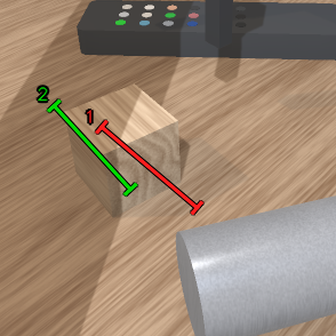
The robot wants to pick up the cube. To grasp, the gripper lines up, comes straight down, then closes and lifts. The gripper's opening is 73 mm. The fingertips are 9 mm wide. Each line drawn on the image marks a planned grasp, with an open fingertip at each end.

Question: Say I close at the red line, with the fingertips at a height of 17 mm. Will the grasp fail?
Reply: No
